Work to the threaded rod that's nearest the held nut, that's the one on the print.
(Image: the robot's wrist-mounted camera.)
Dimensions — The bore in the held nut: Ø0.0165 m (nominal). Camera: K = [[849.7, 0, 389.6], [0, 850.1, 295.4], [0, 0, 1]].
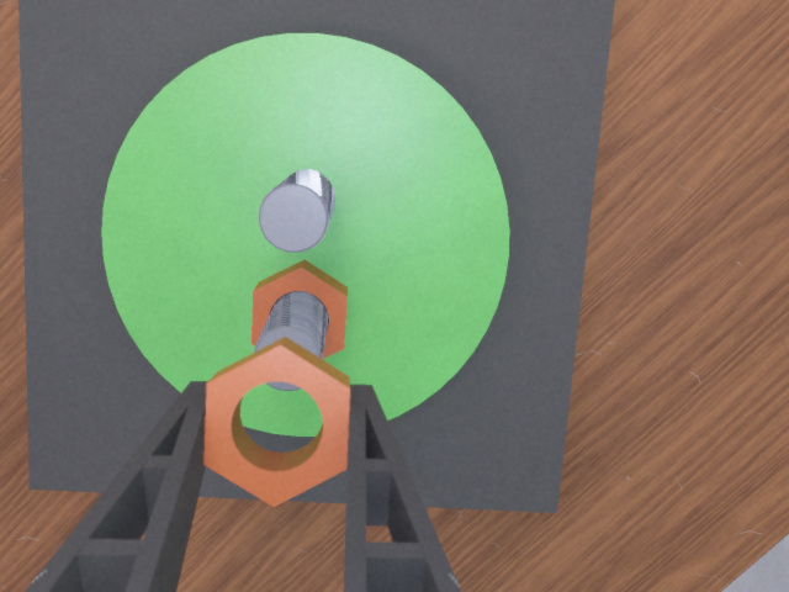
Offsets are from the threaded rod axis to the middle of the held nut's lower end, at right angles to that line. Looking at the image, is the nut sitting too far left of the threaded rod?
No

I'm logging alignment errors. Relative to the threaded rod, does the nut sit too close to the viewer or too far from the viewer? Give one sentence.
It sits too far from the viewer.

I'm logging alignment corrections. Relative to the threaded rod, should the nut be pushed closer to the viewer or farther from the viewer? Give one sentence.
It should be pushed closer to the viewer.

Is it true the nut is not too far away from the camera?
No

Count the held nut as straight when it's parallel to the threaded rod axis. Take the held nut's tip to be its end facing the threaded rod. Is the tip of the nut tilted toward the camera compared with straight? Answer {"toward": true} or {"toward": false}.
{"toward": false}

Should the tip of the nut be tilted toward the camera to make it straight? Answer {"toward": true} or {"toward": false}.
{"toward": true}

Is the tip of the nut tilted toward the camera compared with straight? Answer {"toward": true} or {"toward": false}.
{"toward": false}
